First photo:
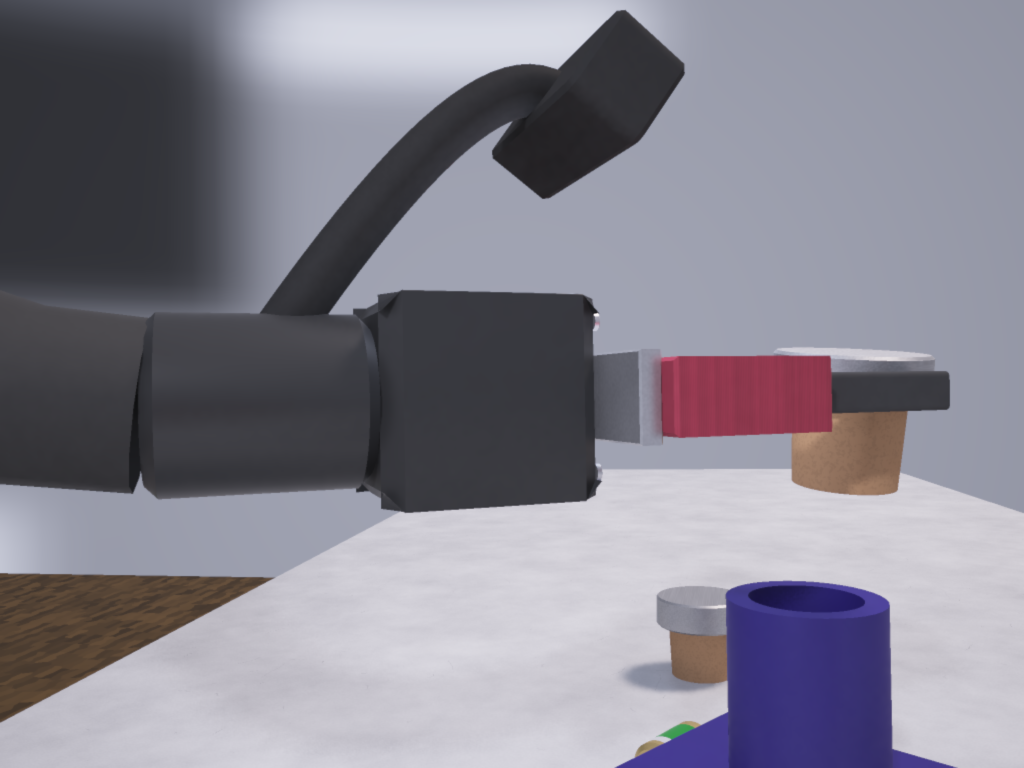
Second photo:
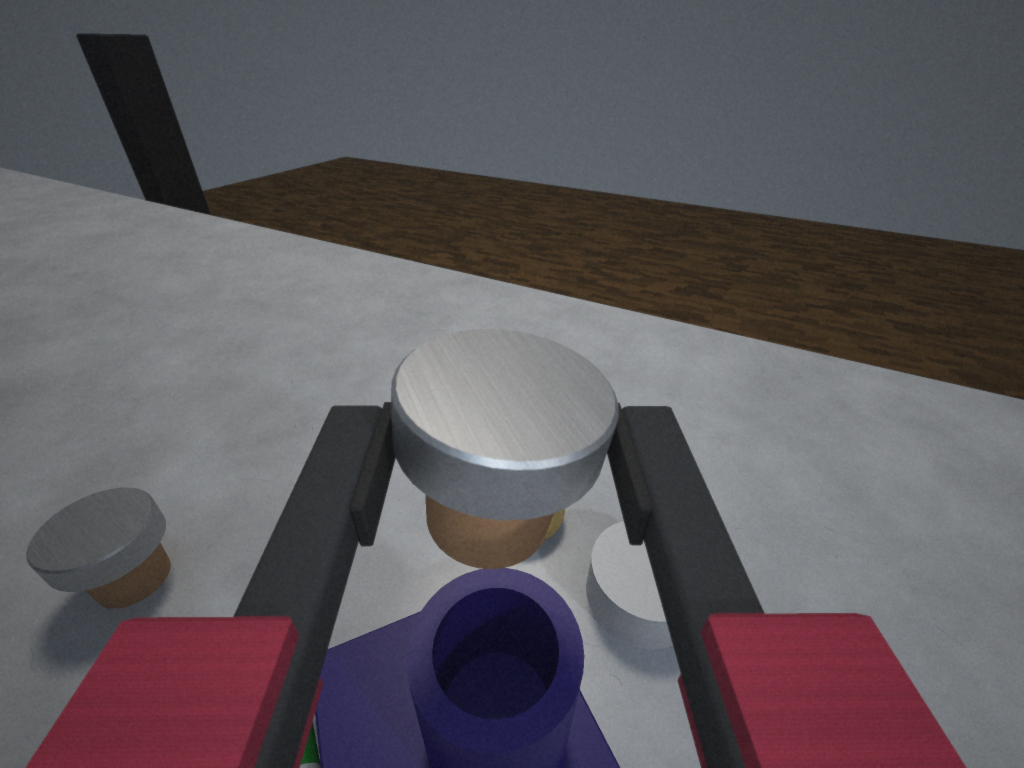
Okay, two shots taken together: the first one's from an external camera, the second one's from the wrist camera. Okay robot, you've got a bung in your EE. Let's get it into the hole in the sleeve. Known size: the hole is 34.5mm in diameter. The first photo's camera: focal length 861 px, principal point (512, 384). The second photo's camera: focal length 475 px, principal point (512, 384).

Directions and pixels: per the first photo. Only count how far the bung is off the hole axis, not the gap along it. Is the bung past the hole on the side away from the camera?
Yes
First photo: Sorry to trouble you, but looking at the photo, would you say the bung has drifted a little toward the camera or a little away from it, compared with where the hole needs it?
away
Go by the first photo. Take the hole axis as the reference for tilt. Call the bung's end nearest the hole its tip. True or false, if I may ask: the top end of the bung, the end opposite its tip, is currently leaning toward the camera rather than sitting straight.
True
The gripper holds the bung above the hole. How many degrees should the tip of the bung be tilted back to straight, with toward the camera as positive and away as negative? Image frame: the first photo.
+5°
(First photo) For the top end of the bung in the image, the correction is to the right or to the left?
left
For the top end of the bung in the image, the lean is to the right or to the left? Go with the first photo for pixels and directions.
right
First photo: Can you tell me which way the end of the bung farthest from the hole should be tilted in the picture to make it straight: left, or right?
Left
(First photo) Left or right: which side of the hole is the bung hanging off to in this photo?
right
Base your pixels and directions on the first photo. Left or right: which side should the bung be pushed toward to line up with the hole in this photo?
left
